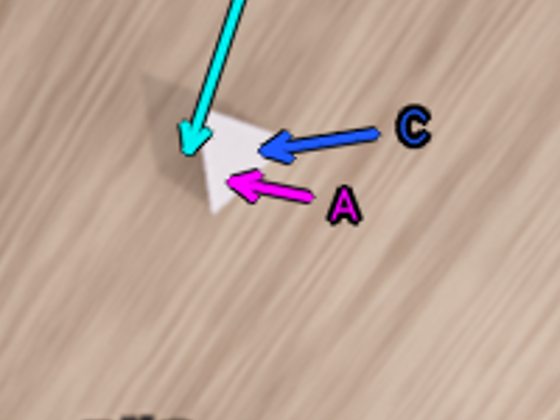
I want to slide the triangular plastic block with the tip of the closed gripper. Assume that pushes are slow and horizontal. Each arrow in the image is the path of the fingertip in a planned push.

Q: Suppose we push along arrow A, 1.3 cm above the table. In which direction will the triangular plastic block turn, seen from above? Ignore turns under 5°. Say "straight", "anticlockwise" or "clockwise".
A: clockwise
